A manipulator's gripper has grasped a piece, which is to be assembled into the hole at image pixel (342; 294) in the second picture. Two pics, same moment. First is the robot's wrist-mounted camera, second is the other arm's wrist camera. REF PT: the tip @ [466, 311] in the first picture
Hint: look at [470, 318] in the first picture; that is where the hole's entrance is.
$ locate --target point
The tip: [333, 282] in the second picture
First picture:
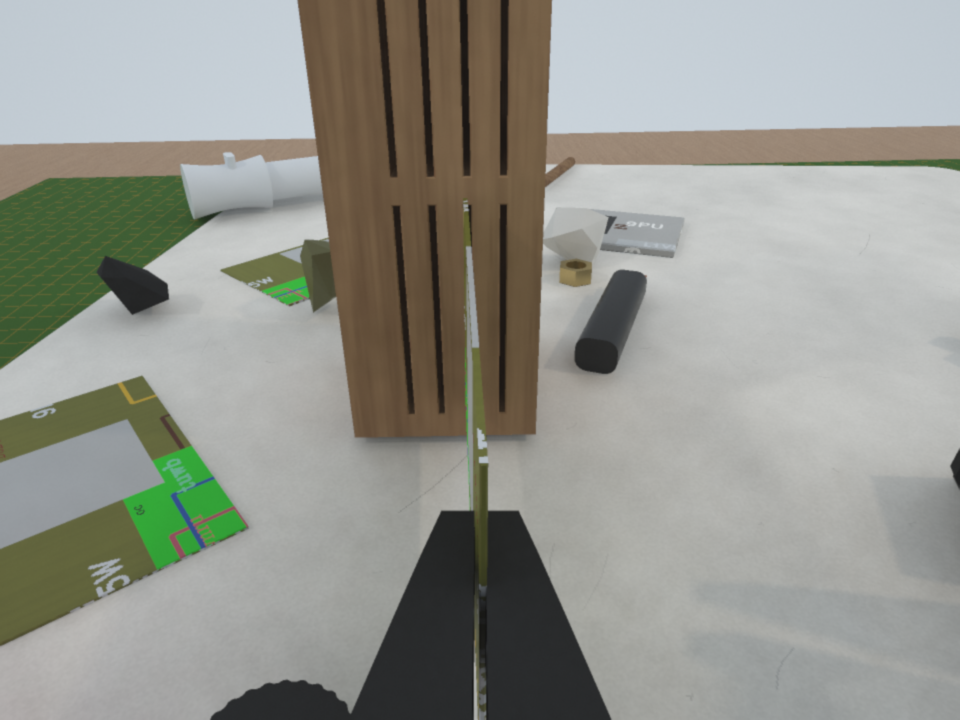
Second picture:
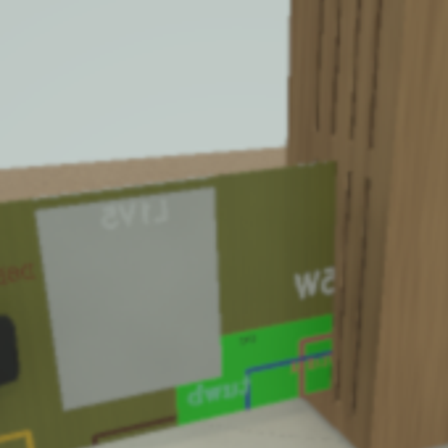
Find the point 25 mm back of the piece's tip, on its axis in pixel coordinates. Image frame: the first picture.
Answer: [469, 367]

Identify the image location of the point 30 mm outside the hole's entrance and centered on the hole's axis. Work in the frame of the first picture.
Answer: [470, 384]

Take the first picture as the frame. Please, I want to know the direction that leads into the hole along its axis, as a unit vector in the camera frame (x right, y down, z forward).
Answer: [-0.02, -0.49, 0.87]

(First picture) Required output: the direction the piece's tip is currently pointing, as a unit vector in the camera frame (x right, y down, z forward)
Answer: [-0.04, -0.52, 0.85]

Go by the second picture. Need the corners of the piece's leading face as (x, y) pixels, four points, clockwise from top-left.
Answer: [335, 166], [337, 167], [331, 384], [329, 383]

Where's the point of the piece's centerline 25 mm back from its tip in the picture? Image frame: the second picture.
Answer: [230, 301]

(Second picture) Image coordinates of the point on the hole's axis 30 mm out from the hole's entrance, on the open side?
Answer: [217, 312]

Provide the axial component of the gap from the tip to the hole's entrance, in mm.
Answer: 2 mm

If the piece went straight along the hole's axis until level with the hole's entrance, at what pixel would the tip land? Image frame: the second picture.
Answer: [340, 281]

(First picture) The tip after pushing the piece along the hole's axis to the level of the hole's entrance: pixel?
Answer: [466, 307]

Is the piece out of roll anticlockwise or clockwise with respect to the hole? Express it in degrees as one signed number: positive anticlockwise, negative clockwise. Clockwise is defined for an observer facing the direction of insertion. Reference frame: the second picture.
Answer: -0.7

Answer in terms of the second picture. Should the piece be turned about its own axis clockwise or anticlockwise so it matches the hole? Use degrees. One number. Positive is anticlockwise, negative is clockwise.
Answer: 0.7

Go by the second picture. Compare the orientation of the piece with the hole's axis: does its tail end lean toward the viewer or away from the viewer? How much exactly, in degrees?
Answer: toward, 0.6°

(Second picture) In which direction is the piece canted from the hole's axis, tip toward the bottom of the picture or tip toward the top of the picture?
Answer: up

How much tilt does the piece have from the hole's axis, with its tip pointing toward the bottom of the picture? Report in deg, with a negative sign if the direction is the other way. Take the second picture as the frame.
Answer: -2.2

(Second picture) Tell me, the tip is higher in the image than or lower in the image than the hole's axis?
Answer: higher

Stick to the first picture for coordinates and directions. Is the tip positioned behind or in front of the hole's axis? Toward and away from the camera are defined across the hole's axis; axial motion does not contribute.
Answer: in front

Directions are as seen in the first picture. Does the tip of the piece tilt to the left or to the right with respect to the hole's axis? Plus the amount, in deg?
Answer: left, 1.5°
